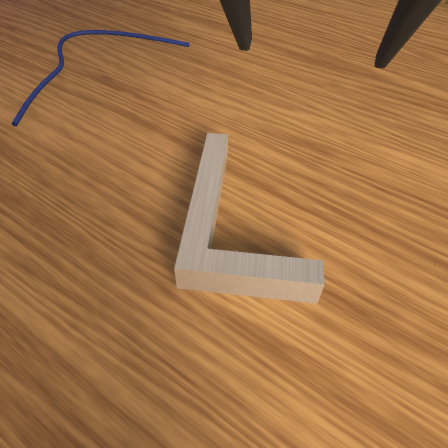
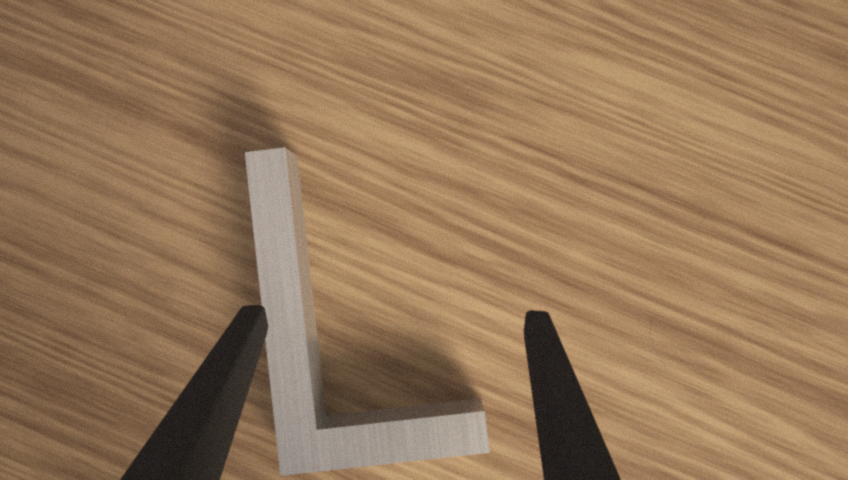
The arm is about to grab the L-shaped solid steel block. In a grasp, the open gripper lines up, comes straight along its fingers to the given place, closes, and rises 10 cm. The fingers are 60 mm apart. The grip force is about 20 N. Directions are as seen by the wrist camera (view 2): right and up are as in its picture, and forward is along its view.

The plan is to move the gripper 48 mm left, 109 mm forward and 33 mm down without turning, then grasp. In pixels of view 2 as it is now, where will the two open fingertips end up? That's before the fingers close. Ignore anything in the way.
(223, 360) and (364, 363)

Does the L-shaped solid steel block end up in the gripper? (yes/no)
yes
